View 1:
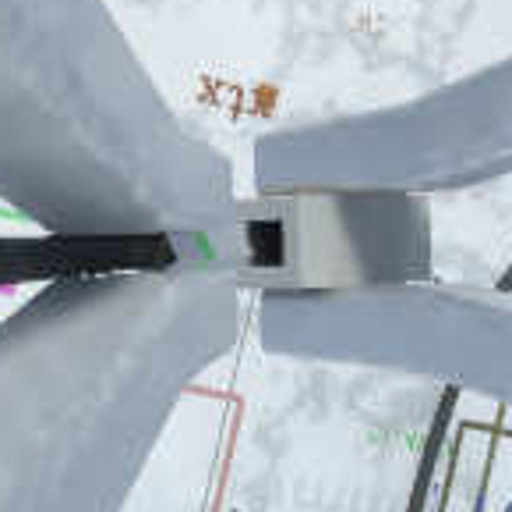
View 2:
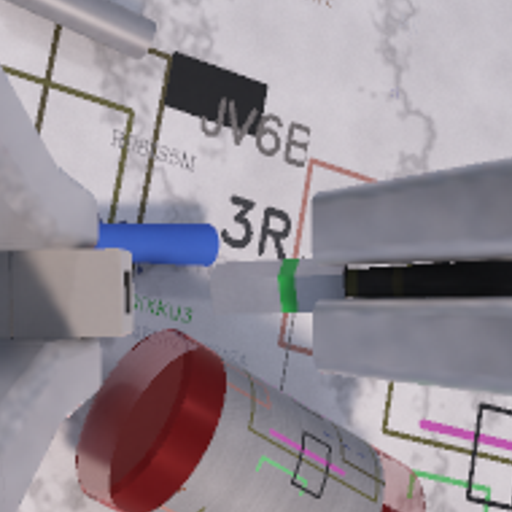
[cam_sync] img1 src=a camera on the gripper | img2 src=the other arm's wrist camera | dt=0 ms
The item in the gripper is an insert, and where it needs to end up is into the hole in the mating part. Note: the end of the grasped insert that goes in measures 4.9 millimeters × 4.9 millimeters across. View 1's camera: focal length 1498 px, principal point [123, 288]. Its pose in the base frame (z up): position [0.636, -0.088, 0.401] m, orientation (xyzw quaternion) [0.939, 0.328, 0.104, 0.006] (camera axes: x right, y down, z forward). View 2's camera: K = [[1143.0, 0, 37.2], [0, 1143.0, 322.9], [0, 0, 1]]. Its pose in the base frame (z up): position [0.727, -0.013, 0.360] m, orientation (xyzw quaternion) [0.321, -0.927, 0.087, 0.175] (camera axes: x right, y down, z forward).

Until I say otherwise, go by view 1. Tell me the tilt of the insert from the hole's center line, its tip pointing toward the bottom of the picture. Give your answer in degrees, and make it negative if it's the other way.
-1
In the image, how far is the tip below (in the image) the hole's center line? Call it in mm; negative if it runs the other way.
0.2
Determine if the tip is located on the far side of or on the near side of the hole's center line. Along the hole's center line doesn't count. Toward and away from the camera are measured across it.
near side
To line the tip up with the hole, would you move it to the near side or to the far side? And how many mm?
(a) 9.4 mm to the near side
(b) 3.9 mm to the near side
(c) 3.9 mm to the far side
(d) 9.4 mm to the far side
c
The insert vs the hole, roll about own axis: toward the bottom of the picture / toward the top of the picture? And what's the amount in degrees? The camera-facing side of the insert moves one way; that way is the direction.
up, 27°
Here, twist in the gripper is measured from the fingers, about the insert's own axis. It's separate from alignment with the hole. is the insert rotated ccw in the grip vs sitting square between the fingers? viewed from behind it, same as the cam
yes
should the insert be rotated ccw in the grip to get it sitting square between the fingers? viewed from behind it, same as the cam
no
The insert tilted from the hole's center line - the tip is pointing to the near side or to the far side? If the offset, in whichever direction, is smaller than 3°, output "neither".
far side
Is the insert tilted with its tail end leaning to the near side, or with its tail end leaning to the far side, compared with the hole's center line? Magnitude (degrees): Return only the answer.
near side, 10°
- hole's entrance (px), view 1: [265, 243]
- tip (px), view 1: [229, 246]
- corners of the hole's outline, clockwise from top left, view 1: [247, 221], [282, 219], [284, 265], [248, 266]
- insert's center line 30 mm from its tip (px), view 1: [72, 256]
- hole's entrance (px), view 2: [127, 292]
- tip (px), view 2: [214, 288]
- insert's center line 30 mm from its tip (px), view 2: [472, 278]
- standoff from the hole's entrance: 11.4 mm
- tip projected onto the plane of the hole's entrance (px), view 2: [123, 290]
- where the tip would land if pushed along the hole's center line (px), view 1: [291, 244]
